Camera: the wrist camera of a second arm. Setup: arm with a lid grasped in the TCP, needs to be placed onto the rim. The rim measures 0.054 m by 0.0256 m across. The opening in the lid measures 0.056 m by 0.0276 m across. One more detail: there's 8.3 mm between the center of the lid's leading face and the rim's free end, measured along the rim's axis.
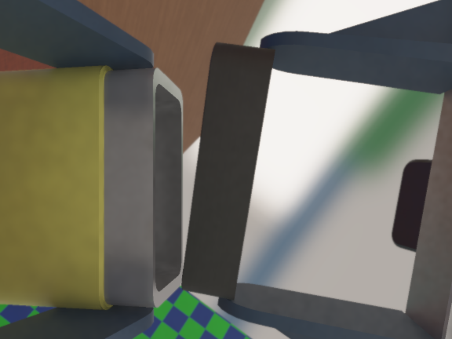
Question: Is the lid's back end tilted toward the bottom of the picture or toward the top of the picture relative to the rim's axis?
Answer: down
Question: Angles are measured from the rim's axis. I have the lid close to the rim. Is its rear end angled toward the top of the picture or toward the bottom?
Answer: Bottom
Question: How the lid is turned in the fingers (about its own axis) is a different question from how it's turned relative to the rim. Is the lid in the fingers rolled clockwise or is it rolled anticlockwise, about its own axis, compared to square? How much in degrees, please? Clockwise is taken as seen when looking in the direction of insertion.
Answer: 10.7 deg anticlockwise
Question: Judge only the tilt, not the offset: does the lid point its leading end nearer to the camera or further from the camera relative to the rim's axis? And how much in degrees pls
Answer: 4.0 deg nearer
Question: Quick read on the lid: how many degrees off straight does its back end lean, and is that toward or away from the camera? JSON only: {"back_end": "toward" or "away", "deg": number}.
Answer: {"back_end": "away", "deg": 4.0}
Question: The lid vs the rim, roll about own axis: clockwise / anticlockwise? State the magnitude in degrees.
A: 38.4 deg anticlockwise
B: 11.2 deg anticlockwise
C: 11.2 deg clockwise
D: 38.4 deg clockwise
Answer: B
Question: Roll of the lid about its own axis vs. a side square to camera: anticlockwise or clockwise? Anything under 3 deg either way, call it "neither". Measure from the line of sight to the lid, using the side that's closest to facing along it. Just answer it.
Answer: anticlockwise
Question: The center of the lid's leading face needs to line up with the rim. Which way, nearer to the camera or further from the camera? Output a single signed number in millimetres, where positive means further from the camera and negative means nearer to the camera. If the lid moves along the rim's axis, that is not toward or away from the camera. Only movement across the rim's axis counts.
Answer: -3.5
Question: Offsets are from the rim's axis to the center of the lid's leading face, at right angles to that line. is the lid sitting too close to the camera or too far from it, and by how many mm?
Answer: too far from the camera, 3.5 mm
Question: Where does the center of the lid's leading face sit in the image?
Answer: (205, 167)
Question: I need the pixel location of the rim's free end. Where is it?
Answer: (170, 187)
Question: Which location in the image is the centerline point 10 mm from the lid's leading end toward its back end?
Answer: (243, 174)
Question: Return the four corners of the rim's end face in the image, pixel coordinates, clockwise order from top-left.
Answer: (153, 63), (182, 92), (182, 283), (153, 312)
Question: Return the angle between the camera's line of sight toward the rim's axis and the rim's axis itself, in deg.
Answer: 73.5
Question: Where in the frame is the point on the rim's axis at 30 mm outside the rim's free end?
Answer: (292, 187)
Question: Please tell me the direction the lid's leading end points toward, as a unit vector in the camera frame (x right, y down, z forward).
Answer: [-0.98, -0.16, 0.10]
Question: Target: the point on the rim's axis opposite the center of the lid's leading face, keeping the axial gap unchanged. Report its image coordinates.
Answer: (202, 187)
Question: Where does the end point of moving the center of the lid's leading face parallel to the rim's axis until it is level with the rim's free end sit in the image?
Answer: (173, 168)
